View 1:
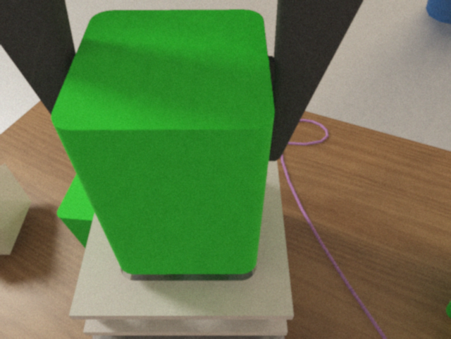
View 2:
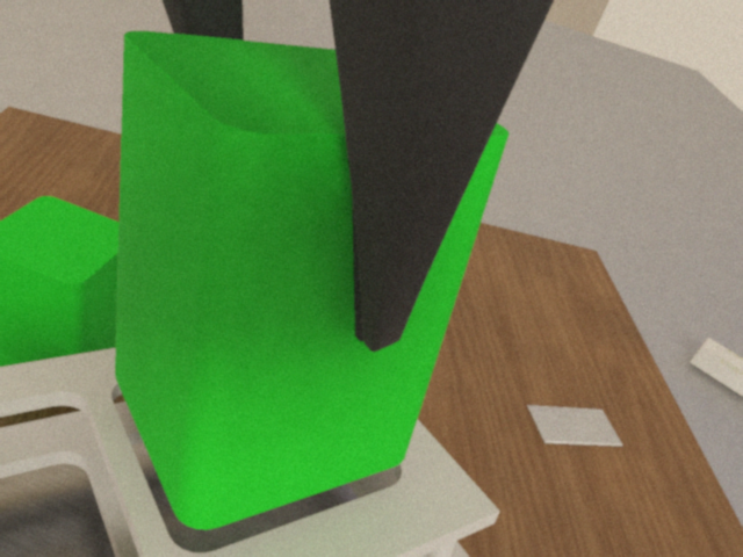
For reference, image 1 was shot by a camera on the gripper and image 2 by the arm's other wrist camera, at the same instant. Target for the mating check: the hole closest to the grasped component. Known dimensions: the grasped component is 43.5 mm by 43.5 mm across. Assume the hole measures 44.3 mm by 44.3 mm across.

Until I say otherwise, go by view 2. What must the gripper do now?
It's lined up and straight, so slide it straight in.
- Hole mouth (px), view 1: (191, 221)
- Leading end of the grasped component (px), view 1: (191, 214)
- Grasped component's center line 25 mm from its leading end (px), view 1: (184, 168)
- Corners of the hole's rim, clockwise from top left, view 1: (137, 172), (251, 172), (257, 280), (117, 280)
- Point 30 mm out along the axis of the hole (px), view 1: (184, 166)
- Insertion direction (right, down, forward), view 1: [0.00, 0.64, 0.77]
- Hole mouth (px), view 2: (255, 429)
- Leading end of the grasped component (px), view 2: (259, 410)
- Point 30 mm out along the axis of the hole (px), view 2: (276, 297)
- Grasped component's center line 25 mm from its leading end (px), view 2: (277, 299)
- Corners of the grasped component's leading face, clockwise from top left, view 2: (108, 363), (306, 328), (416, 459), (185, 538)
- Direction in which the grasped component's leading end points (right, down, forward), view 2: [-0.21, 0.85, 0.48]
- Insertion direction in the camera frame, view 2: [-0.20, 0.86, 0.47]
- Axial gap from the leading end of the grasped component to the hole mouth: 5 mm
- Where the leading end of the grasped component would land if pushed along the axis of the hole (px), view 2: (256, 428)
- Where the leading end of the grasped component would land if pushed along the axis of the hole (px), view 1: (191, 221)
